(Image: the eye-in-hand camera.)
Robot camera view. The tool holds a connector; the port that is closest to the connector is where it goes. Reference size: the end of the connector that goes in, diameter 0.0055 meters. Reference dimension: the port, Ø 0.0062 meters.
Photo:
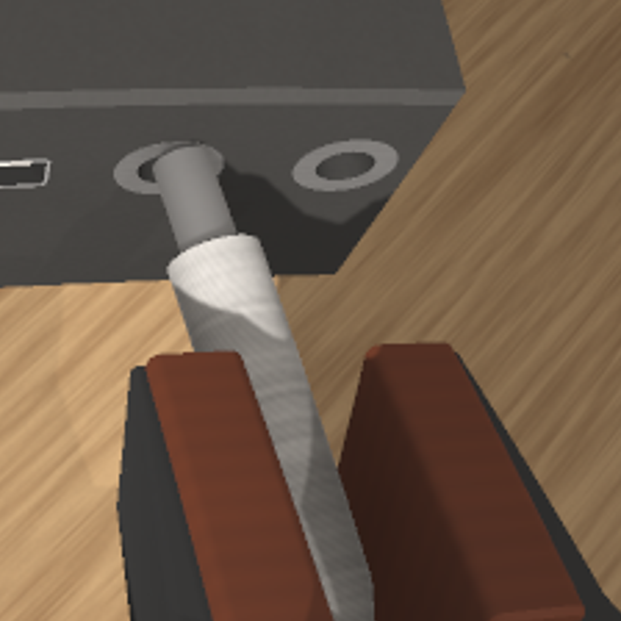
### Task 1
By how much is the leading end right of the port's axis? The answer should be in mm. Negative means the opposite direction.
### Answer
1.0

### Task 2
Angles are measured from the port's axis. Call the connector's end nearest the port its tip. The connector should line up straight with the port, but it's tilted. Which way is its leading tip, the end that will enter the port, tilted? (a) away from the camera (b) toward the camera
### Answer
b

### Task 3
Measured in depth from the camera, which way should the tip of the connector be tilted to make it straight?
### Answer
Away from the camera

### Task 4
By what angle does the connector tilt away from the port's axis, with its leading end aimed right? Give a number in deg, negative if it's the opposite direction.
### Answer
-10

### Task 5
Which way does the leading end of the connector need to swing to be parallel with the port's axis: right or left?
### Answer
right

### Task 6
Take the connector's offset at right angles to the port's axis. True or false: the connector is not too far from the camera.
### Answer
True

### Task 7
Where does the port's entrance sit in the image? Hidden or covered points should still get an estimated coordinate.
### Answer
[168, 168]

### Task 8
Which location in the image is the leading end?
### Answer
[177, 154]

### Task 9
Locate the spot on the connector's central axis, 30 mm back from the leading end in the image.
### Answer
[278, 451]

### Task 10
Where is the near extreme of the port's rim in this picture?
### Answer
[166, 154]

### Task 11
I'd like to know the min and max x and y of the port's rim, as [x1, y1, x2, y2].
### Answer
[137, 153, 200, 183]

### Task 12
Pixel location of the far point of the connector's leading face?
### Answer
[178, 162]

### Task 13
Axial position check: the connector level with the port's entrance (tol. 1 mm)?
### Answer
yes

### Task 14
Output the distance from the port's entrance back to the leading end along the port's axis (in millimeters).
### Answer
0.5 mm

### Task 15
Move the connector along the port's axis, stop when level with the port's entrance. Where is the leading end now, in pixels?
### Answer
[176, 149]
